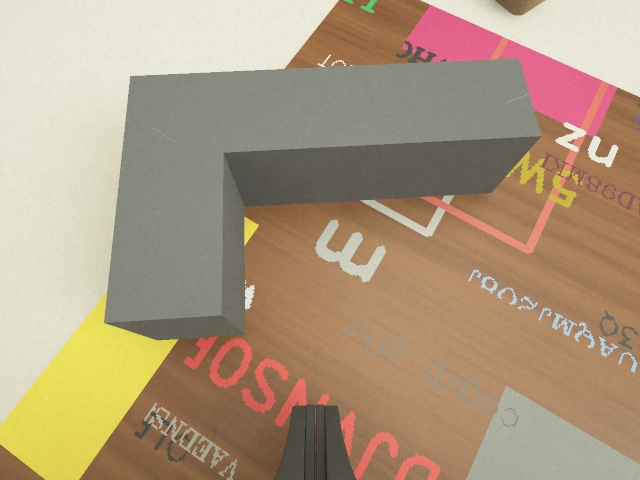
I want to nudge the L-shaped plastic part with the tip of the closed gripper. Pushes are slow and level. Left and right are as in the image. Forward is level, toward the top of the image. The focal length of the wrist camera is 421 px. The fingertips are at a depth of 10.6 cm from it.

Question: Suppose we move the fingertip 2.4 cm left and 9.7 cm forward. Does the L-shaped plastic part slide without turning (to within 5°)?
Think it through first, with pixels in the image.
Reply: The push goes from (315, 414) to (244, 95).
In the image, it goes mostly up.
The center of mass is at (293, 169).
The push's line passes left of the center of mass.
Pushing up, left of the center of mass, turns it clockwise.
Answer: No.

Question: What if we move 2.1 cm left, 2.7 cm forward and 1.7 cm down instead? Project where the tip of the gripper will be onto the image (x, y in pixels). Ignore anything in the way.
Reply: (246, 317)
